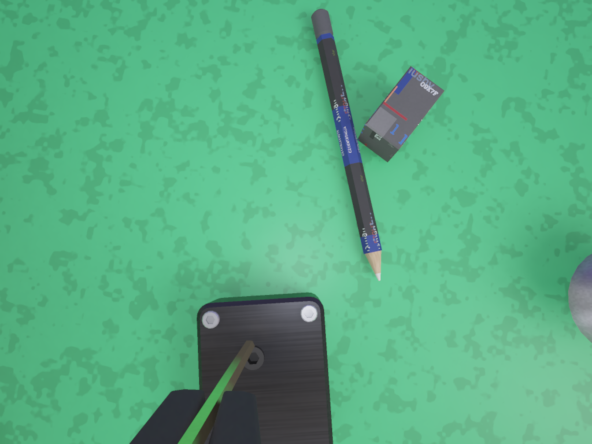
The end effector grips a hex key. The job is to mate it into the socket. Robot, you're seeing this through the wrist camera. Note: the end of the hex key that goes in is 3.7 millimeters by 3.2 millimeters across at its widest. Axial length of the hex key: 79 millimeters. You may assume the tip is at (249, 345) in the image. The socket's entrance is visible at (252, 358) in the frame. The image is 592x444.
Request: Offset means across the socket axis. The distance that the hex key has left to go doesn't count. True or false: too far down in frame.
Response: False

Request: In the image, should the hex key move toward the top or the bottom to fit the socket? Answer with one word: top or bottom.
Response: bottom
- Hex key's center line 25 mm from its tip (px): (237, 365)
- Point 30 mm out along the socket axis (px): (239, 386)
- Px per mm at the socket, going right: 3.0
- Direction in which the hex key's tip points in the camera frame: [-0.01, 0.10, 1.00]

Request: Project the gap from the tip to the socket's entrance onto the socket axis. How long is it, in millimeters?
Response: Hard to tell when looking along the axis: probably 0 to 11 mm. A look from the side would help.
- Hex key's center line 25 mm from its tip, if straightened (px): (237, 365)
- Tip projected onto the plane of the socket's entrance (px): (251, 341)
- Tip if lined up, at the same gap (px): (250, 363)
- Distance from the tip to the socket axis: 5.6 mm
